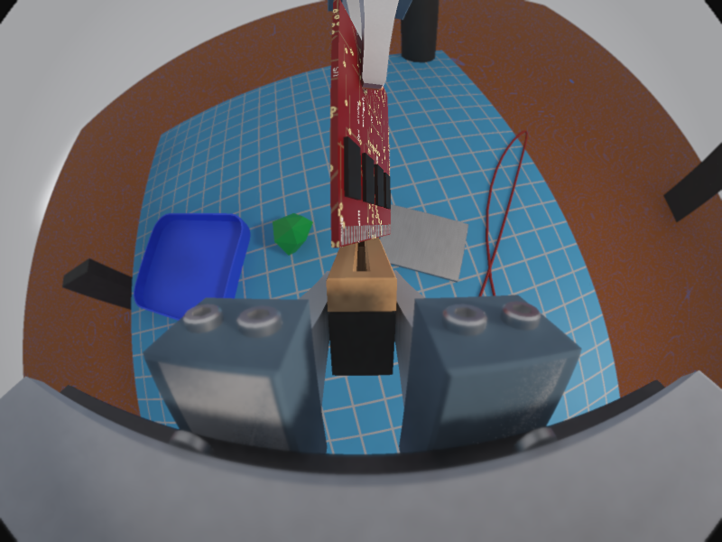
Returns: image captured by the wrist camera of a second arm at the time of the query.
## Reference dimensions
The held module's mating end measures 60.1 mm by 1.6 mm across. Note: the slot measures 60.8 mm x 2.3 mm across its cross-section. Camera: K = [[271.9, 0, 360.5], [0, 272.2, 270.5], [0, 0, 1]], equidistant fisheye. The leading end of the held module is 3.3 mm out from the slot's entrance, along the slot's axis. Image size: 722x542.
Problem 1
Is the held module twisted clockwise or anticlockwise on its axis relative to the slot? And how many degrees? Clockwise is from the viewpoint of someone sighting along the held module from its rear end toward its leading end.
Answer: 15° clockwise

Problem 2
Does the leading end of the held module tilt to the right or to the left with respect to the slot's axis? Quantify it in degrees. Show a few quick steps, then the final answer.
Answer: Leading end at [371, 238]
30 mm back along its center line: [370, 139]
If it were straight, that would be at [371, 137]
The difference has a component of 0.7 px to the left
At about 3.42 px/mm, that's 0.7 / 3.42 = 0.2 mm
Its rear end leans asin(0.2 / 30) = 0° that way
Final answer: 0°

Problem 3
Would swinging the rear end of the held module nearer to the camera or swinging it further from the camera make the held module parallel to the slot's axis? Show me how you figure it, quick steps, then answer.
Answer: If it were straight, the held module would be seen about 81° from end-on
It's seen about 87° from end-on
Its rear end leans 87 - 81 = 6° further from the camera, so its leading end points nearer to the camera
Final answer: nearer

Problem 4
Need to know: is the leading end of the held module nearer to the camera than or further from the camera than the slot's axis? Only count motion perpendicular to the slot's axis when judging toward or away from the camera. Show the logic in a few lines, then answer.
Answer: Leading end at [371, 238], slot at [361, 245]
Gap along the axis ≈ 3.3 mm
Pushed straight in, it lands at [371, 249]
Its miss has a component of 4.4 px nearer to the camera
Scale that way ≈ 0.6 px/mm
Offset = 4.4 / 0.6 = 7.3 mm
Final answer: nearer

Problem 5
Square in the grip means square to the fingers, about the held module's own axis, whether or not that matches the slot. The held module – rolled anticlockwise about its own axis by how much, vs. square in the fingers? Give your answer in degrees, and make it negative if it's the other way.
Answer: -22
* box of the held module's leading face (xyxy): [333, 234, 390, 247]
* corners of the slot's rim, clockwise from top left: [358, 232], [363, 232], [366, 270], [356, 270]
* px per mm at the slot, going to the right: 3.1
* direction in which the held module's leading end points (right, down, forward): [0.01, 0.98, 0.17]
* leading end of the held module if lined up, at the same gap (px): [361, 235]
